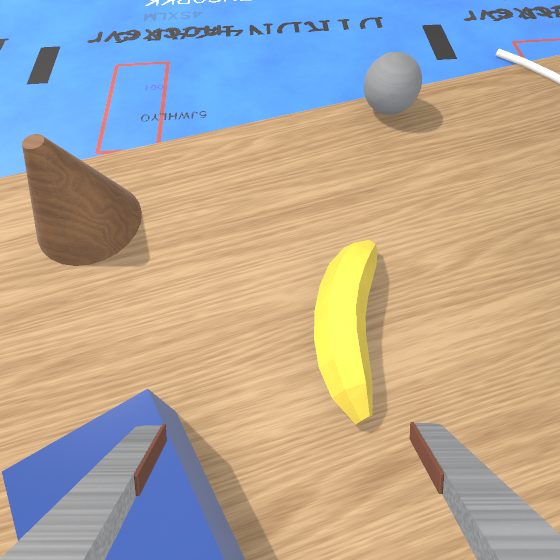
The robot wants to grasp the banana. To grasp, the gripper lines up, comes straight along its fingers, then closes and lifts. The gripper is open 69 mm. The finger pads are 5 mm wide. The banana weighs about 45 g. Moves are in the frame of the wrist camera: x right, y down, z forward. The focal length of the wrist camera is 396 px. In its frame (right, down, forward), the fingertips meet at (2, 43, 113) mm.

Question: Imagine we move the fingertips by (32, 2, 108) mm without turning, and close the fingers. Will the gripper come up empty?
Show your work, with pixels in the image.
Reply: Open fingertips: (278, 360) and (402, 359)
Their height above the table: 7 mm
Way in: clear.
The fingers overlap it by 21 mm from their tips.
Width at the pads: 27 mm
Once gripped, the pads press on it head-on.
Weight: about 45 g
Center of mass: (346, 315)
The pads can hold that.
Answer: No

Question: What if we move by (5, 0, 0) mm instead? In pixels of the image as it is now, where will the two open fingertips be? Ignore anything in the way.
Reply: (183, 432) and (426, 430)

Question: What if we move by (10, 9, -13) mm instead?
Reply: (191, 487) and (465, 485)
